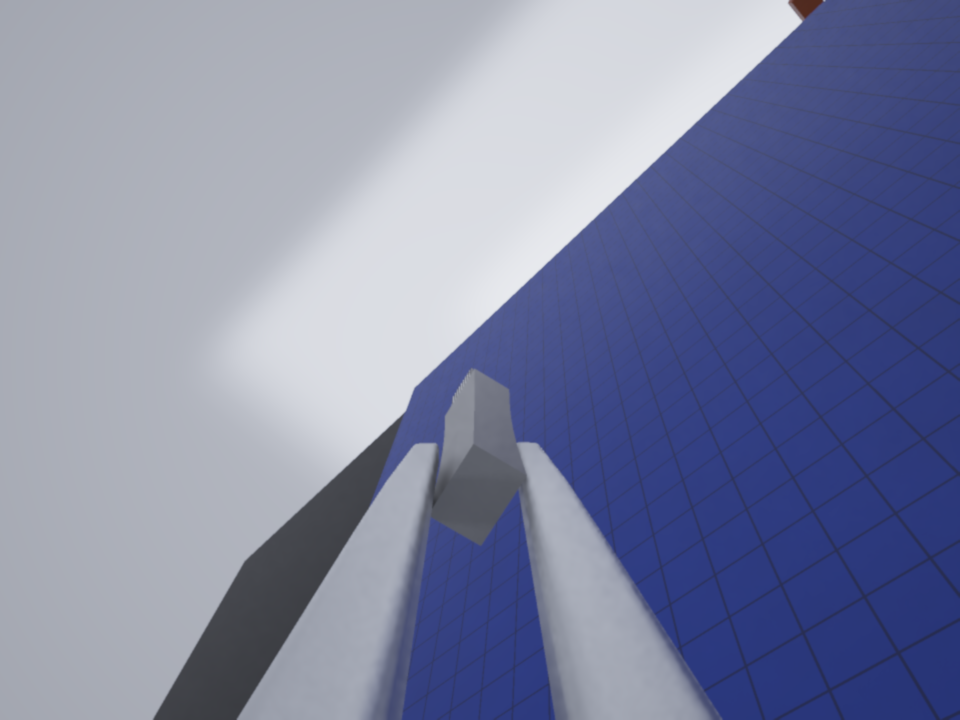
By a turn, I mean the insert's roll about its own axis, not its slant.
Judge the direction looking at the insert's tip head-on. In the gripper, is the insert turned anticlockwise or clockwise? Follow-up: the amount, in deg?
Anticlockwise, 32°
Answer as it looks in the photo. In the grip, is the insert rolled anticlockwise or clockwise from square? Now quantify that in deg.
Clockwise, 32°
